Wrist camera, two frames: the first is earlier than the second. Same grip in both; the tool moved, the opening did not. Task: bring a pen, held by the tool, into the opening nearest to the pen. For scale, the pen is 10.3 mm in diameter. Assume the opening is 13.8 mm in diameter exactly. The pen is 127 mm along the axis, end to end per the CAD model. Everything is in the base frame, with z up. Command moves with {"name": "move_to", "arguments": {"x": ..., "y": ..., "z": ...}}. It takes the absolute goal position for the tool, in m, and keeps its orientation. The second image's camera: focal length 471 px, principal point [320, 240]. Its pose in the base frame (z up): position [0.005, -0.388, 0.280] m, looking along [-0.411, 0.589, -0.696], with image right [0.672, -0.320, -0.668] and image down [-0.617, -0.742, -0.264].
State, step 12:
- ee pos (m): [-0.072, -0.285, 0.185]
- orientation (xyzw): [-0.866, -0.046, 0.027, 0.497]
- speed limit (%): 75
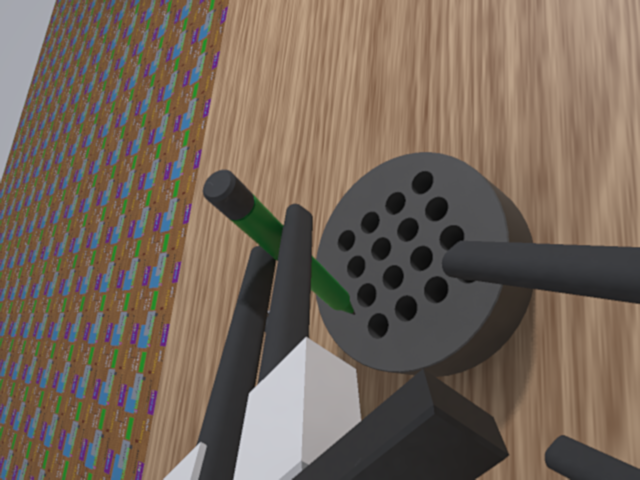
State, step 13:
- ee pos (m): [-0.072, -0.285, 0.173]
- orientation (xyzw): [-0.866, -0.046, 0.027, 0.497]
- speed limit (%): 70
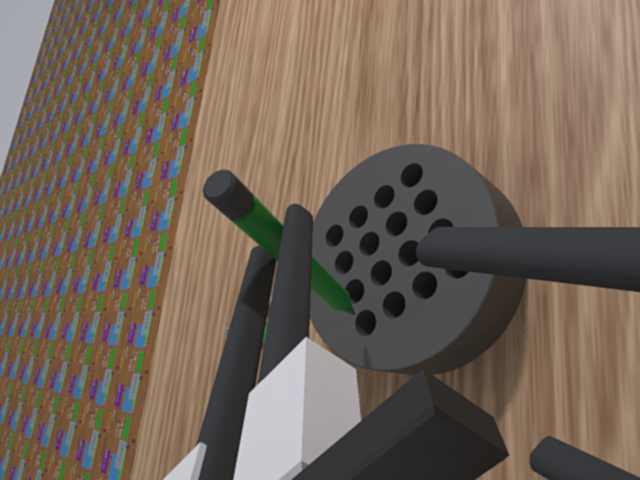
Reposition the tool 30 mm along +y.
{"name": "move_to", "arguments": {"x": -0.072, "y": -0.255, "z": 0.173}}
